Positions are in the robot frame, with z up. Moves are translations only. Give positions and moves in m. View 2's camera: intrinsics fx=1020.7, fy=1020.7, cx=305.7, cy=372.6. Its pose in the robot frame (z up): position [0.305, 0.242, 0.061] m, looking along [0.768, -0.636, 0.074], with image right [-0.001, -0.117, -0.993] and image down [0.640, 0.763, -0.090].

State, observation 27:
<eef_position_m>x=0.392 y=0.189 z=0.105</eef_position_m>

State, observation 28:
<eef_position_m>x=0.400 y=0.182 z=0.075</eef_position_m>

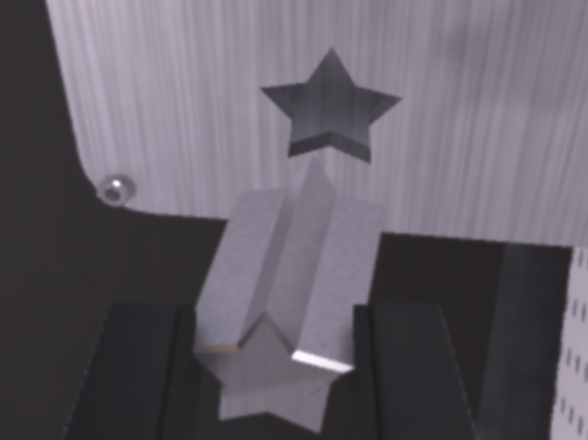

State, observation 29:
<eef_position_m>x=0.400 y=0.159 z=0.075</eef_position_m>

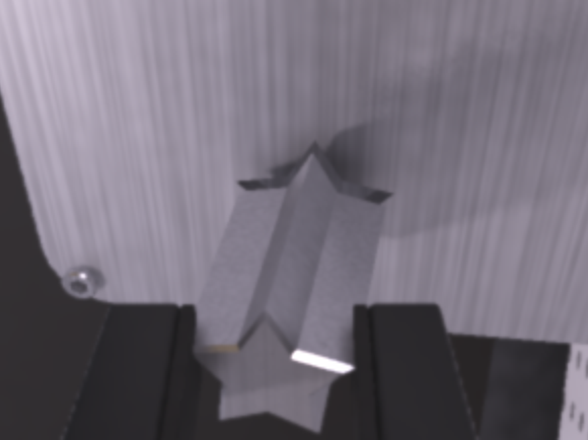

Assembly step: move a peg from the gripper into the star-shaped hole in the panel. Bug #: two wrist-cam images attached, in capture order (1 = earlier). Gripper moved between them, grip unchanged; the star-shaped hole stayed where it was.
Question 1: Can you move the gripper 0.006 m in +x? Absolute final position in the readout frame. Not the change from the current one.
x=0.406 y=0.159 z=0.075
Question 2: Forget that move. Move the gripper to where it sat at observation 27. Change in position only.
x=-0.008 y=0.030 z=0.030
